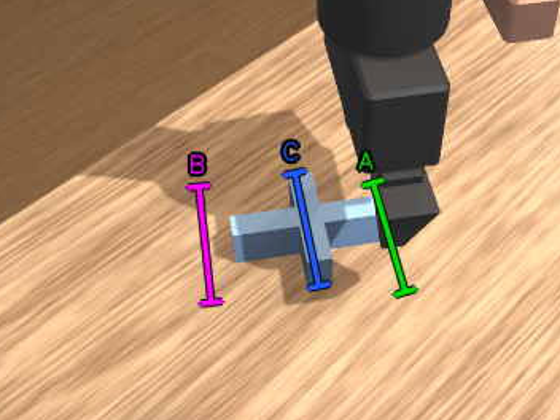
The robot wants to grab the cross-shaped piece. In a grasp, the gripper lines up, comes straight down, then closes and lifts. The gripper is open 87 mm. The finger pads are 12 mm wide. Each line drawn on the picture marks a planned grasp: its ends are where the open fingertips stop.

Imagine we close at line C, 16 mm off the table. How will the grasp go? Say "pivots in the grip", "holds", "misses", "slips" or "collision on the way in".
holds
